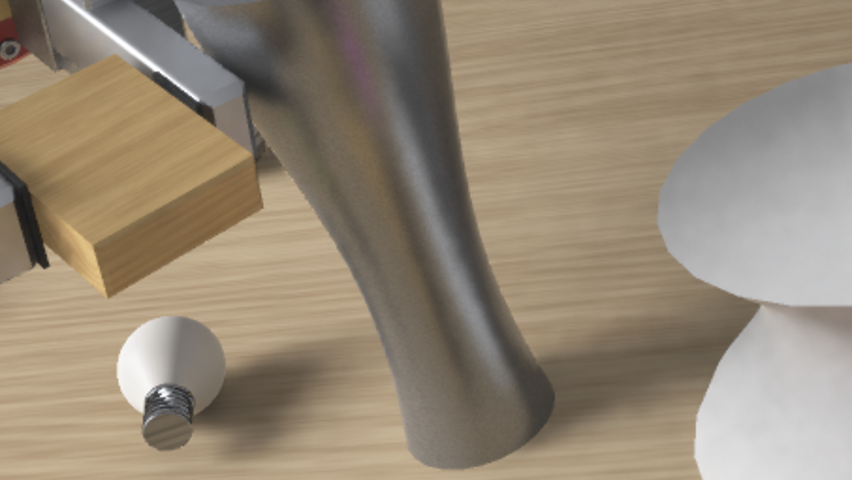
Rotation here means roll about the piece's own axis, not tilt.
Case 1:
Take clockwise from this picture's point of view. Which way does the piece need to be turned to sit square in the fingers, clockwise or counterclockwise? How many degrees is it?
2° clockwise
